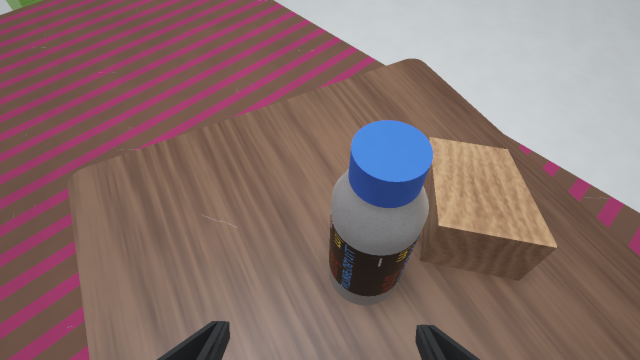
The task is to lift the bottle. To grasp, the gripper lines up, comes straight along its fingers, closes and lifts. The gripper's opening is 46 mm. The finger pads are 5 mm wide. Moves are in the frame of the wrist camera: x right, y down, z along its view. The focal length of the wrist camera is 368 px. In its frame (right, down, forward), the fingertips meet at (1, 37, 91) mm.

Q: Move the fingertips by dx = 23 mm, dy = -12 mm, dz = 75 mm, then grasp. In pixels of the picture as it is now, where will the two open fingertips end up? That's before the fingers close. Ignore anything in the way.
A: (321, 234) and (423, 236)

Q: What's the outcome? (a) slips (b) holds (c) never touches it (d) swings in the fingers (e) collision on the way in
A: b

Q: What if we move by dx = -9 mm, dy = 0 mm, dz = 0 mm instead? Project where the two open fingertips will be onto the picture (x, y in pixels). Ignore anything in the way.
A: (191, 329) and (377, 332)

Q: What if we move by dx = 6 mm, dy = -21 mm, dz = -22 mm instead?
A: (231, 263) and (476, 267)
